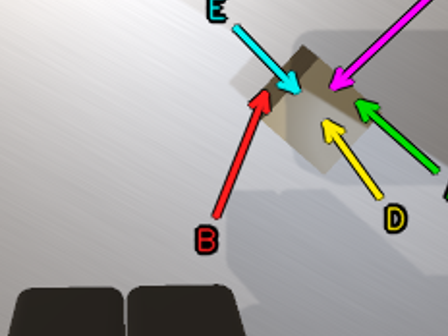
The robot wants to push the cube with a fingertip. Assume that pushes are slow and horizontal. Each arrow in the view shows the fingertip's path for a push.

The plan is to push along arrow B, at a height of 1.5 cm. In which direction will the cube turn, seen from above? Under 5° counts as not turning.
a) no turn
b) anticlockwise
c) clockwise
c
